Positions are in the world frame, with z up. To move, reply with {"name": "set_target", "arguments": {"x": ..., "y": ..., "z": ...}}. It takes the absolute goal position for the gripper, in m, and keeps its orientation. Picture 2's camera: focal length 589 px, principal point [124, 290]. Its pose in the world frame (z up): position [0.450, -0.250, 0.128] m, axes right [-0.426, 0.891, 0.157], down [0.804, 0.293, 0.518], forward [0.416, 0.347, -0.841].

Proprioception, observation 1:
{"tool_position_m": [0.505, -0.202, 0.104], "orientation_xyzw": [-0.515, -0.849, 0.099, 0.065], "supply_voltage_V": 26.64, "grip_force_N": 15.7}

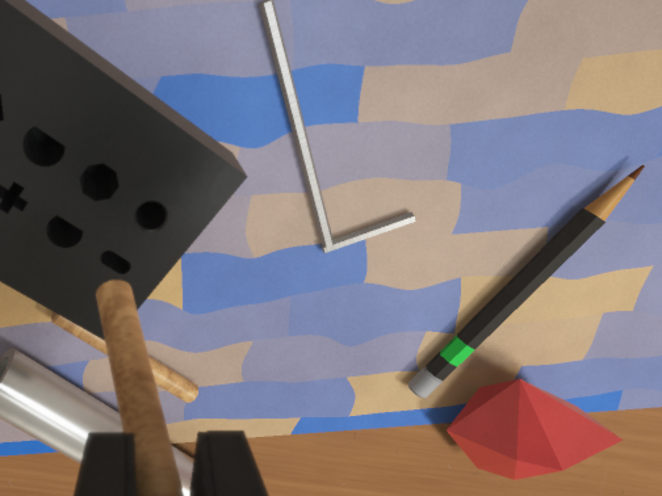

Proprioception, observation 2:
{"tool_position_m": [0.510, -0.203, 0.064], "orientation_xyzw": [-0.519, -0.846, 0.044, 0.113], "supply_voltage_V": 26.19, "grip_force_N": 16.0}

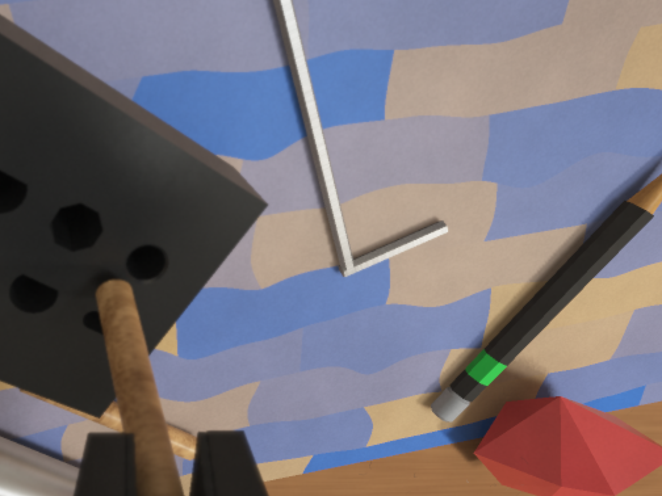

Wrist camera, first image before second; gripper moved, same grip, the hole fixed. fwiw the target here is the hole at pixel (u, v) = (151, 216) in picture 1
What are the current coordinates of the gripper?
[0.510, -0.203, 0.064]
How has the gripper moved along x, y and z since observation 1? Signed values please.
[0.005, -0.001, -0.040]
